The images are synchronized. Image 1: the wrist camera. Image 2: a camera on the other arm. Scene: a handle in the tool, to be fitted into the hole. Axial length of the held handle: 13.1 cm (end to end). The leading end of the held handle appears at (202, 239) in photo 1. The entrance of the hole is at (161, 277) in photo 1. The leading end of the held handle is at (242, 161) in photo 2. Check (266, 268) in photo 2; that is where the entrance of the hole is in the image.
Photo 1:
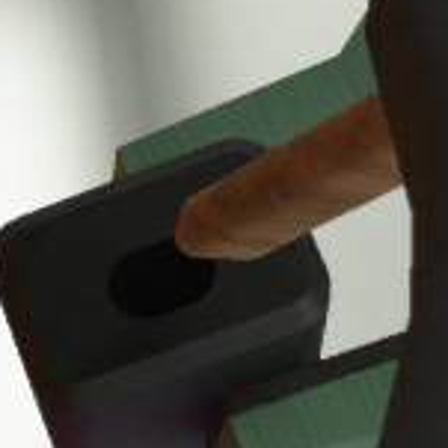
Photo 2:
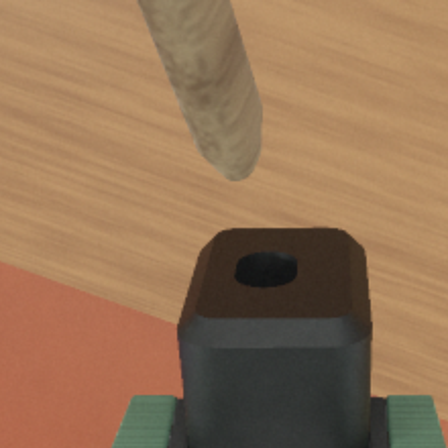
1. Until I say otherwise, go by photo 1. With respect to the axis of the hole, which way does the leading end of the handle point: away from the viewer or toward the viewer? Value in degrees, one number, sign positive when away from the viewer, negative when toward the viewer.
3
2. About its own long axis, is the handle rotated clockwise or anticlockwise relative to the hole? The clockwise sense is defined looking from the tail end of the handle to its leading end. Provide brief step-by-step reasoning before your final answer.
Across its leading end, its midline runs from (201, 221) to (202, 257)
Matched to the hole, that would run from (196, 221) to (208, 256)
So it's rolled about 19° clockwise
=> clockwise
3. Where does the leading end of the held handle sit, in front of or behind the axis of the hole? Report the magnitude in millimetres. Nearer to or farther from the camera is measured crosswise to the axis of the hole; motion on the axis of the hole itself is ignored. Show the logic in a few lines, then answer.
Photo 1: leading end at (202, 239), hole at (161, 277)
Photo 2: leading end at (242, 161), hole at (266, 268)
Let g be the gap along the axis, d the offset away from photo 1's camera, and s the offset to the right in photo 1
s ≈ 3.5 mm
In photo 1 it looks 2.7 mm out along the axis: 0.29 g + 0.96 d - 0.03 s = 2.7
In photo 2 it looks 9.4 mm out along the axis: 0.93 g - 0.14 d - 0.35 s = 9.4
Solving: g = 11.3 mm, d = -0.5 mm
=> in front, 0.5 mm
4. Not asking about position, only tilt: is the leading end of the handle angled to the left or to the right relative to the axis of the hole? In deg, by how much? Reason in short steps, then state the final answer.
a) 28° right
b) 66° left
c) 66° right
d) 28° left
Leading end at (202, 239)
20 mm back along its center line: (334, 168)
If it were straight, that would be at (199, 150)
The difference has a component of 134.8 px to the right
At about 14.45 px/mm, that's 134.8 / 14.45 = 9.3 mm
Its tail end leans asin(9.3 / 20) = 28° that way, so its leading end points to the left
=> d
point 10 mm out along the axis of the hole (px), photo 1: (158, 241)
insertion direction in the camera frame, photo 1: [0.13, 0.36, 0.92]
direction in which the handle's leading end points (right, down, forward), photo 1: [-0.35, 0.30, 0.89]
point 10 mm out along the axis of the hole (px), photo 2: (262, 167)
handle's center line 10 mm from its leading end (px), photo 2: (208, 65)
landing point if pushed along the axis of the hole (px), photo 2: (248, 281)
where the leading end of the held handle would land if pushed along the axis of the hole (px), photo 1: (203, 281)
